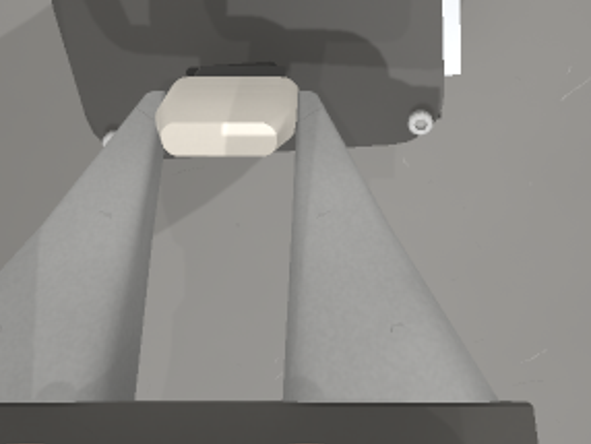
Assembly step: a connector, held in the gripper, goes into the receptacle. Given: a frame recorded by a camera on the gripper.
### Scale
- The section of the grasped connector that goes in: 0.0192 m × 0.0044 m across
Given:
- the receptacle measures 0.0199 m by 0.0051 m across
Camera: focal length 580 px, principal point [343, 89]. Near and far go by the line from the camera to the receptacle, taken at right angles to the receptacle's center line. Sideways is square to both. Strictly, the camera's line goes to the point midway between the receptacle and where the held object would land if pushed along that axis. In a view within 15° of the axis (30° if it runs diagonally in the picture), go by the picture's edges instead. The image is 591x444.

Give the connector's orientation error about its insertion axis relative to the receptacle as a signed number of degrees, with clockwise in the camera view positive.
5.3°

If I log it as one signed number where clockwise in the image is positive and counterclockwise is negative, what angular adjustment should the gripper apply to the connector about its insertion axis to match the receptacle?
-5.3°

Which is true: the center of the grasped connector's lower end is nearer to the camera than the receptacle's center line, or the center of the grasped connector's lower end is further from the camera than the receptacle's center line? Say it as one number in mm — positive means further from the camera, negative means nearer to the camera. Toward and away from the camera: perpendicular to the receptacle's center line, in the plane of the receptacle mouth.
-1.5

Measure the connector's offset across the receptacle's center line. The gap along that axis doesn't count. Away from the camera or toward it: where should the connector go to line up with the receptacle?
Away from it

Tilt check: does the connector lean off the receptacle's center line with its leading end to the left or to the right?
left

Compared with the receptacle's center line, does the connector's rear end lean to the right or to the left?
right

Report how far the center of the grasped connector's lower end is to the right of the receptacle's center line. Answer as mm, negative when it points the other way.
2.2

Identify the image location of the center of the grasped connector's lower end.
[243, 75]

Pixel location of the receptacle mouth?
[232, 75]

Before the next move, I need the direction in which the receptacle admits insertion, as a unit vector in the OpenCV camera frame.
[0.03, -0.40, 0.91]

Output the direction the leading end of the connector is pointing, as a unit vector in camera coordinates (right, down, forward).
[0.00, -0.43, 0.90]

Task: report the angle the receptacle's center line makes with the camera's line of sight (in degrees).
25.8°

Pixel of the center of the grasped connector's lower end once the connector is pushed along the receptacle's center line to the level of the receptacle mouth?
[244, 74]
